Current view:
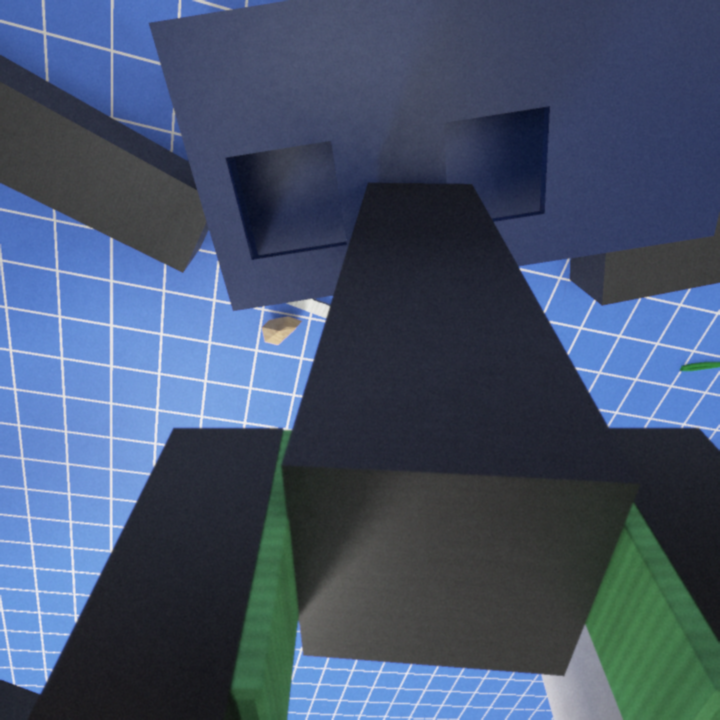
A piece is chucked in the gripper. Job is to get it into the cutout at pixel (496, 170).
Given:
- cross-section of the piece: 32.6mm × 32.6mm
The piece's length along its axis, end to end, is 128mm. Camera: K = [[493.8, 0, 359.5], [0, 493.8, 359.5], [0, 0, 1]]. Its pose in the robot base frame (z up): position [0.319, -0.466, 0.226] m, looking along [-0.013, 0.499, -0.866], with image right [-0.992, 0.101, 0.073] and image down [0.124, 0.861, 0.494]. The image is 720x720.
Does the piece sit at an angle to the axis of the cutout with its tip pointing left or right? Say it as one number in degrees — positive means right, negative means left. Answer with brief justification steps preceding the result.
Tip at (416, 234)
50 mm back along its center line: (421, 295)
If it were straight, that would be at (452, 290)
The difference has a component of 30.4 px left
At about 4.06 px/mm, that's 30.4 / 4.06 = 7.5 mm
Its rear end leans asin(7.5 / 50) = 9° that way, so its tip points right
Answer: 9

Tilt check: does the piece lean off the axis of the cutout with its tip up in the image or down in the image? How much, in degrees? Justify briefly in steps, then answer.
Tip at (416, 234)
50 mm back along its center line: (421, 295)
If it were straight, that would be at (452, 290)
The difference has a component of 4.4 px down in the image
At about 3.86 px/mm, that's 4.4 / 3.86 = 1.1 mm
Its rear end leans asin(1.1 / 50) = 1° that way, so its tip points up in the image
Answer: 1 deg up

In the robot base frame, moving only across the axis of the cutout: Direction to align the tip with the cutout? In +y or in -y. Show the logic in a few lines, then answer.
Move right ≈ 27.3 mm, along [-0.99, 0.10, 0.00]
Move down in the image ≈ -18.3 mm, along [0.10, 0.99, 0.00]
y: 27.3 × 0.1 + -18.3 × 0.99 = -15.4 mm
Answer: -y

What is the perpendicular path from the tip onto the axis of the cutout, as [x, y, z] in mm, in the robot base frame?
[-29.0, -15.4, 0.0]

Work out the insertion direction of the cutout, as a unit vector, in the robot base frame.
[0.00, 0.00, -1.00]

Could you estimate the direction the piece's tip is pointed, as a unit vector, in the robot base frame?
[-0.15, -0.01, -0.99]

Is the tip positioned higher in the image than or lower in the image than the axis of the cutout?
lower

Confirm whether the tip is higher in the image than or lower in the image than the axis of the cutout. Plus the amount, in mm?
18.3 mm lower

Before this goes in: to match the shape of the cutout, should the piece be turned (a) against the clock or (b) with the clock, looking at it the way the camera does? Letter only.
a

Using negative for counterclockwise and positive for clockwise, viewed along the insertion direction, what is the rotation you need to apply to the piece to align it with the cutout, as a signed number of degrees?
-8°
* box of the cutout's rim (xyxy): [443, 106, 550, 229]
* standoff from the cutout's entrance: 8.7 mm
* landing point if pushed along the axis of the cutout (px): (412, 227)
